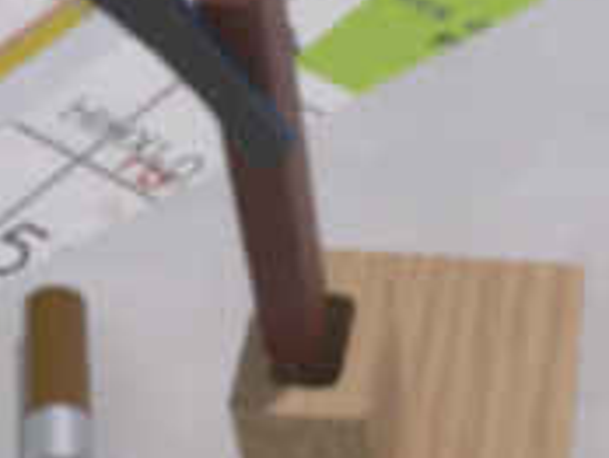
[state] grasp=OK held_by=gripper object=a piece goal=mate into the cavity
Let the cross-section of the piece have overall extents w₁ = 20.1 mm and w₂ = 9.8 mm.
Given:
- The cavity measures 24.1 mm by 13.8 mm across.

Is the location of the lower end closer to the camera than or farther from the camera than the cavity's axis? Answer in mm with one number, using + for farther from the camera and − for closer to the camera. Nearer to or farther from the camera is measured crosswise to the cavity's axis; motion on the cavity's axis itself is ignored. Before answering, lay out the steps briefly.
Lower end at (295, 317), cavity at (313, 339)
Gap along the axis ≈ 3.5 mm
Pushed straight in, it lands at (297, 330)
Its miss has a component of 11.3 px farther from the camera
Scale that way ≈ 4.0 px/mm
Offset = 11.3 / 4.0 = 2.8 mm
=> 2.8

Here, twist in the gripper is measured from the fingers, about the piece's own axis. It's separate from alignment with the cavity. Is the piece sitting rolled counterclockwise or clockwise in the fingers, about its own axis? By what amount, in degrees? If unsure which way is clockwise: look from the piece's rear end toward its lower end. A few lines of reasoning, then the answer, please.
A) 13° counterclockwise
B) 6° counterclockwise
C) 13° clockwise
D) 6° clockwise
Across its lower end, its midline runs from (269, 316) to (322, 318)
Square in the fingers, that would run from (269, 318) to (322, 316)
So it's rolled about 6° clockwise
=> D

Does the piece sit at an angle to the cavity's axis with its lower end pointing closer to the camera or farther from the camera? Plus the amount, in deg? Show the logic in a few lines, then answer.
If it were straight, the piece would be seen about 43° from end-on
It's seen about 41° from end-on
Its rear end leans 43 - 41 = 2° closer to the camera, so its lower end points farther from the camera
=> Farther, 2°

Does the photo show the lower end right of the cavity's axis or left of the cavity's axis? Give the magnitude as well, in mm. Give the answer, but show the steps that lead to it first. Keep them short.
Lower end at (295, 317), cavity at (313, 339)
Gap along the axis ≈ 3.5 mm
Pushed straight in, it lands at (297, 330)
Its miss has a component of 13.6 px left
Scale that way ≈ 5.4 px/mm
Offset = 13.6 / 5.4 = 2.5 mm
=> Left, 2.5 mm

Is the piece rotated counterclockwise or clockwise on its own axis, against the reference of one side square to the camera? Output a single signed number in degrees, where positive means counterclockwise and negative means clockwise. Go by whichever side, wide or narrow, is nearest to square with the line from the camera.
-14

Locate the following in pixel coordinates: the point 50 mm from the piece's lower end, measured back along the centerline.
(260, 112)

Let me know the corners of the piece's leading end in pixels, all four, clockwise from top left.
(276, 276), (328, 277), (316, 360), (262, 358)

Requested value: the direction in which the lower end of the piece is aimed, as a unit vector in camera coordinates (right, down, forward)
[0.00, 0.60, 0.80]

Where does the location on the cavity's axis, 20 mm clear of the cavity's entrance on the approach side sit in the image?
(302, 264)

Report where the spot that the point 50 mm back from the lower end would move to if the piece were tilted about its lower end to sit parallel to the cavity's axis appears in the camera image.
(262, 107)
